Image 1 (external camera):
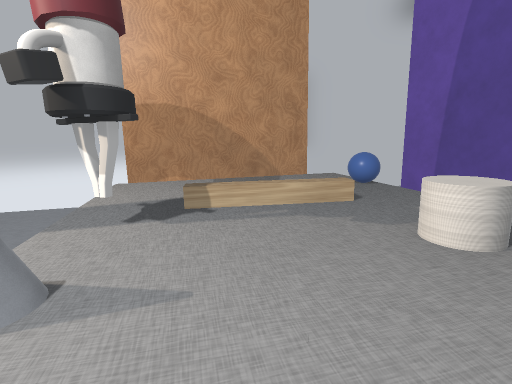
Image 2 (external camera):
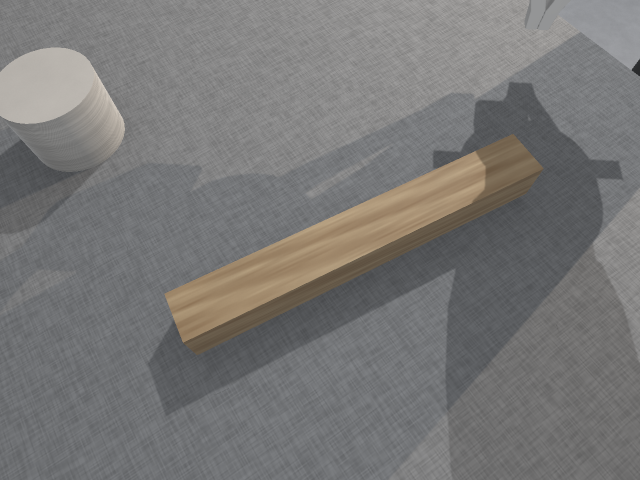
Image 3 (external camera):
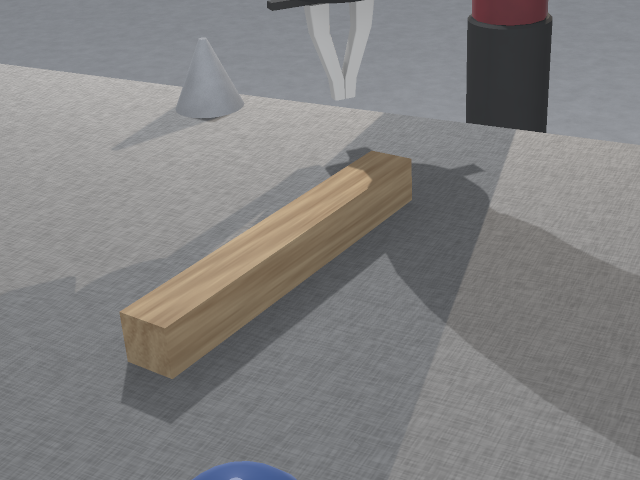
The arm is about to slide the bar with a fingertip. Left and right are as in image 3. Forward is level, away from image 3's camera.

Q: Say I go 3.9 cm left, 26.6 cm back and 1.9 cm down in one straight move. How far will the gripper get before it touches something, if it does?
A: About 15.0 cm
